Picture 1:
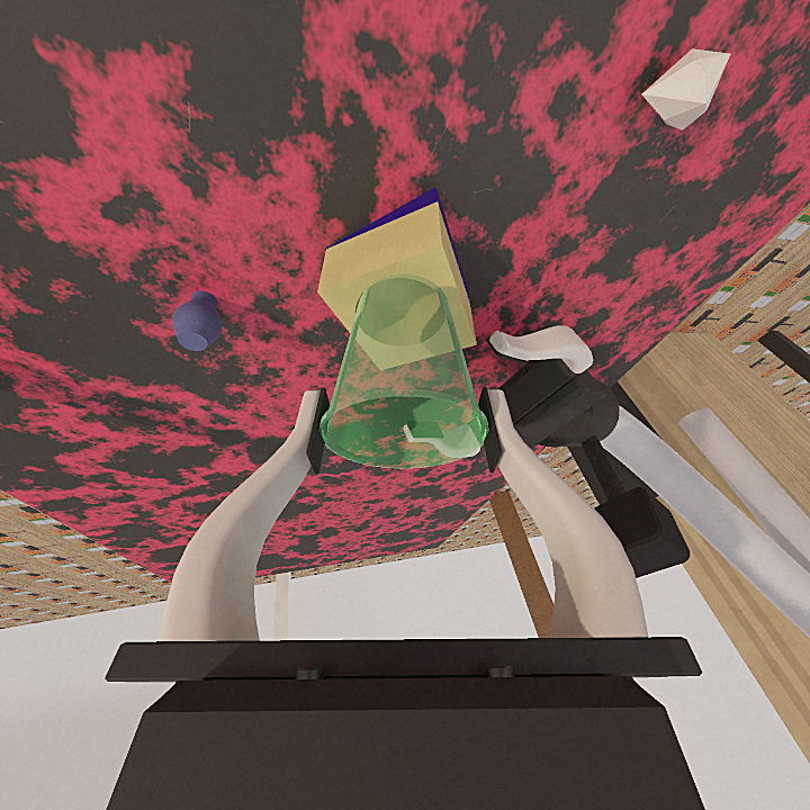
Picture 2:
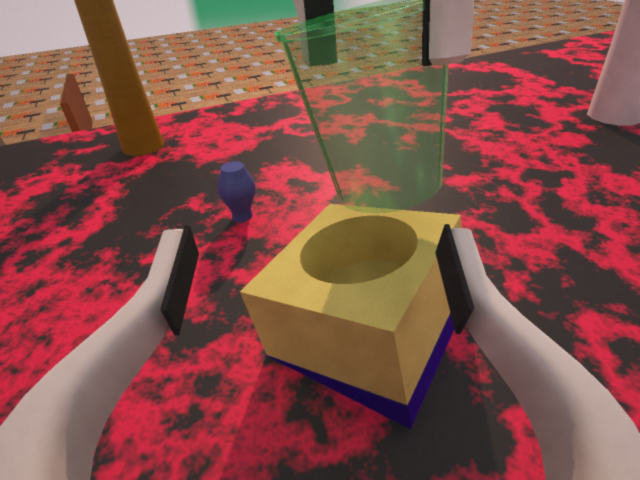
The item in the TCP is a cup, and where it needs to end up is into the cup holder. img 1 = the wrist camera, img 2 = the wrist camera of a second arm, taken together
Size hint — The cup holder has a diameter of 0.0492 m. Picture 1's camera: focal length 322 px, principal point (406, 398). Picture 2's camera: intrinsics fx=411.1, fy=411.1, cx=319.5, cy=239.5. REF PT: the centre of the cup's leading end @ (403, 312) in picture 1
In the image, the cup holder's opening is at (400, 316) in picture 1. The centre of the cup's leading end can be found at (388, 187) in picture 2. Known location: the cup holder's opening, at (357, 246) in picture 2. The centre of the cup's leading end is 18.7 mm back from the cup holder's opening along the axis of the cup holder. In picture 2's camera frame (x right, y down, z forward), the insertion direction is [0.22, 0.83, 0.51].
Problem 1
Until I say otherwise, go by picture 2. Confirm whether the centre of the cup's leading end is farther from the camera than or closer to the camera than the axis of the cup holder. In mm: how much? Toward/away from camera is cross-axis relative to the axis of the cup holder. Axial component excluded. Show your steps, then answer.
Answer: Picture 2: tip at (388, 187), cup holder at (357, 246)
Picture 1: tip at (403, 312), cup holder at (400, 316)
Let g be the gap along the axis, d the offset away from picture 2's camera, and s the offset to the right in picture 2
s ≈ 17.0 mm
In picture 2 it looks 20.7 mm out along the axis: 0.84 g + 0.54 d - 0.03 s = 20.7
In picture 1 it looks -1.6 mm out along the axis: 0.69 g - 0.42 d - 0.59 s = -1.6
Solving: g = 18.6 mm, d = 10.4 mm
Final answer: 10.4 mm farther
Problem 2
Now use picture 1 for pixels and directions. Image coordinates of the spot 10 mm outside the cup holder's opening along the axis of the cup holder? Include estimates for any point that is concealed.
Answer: (400, 329)
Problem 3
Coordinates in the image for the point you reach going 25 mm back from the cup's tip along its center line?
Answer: (403, 354)
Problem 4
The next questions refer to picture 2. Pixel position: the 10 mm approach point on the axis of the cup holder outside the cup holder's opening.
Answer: (352, 225)
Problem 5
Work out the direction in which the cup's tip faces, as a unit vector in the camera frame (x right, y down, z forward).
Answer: [0.22, 0.83, 0.51]
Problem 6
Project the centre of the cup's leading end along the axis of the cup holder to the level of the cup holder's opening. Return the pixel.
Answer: (394, 226)
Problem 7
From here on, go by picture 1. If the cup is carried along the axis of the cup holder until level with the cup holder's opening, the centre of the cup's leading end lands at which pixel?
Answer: (403, 286)
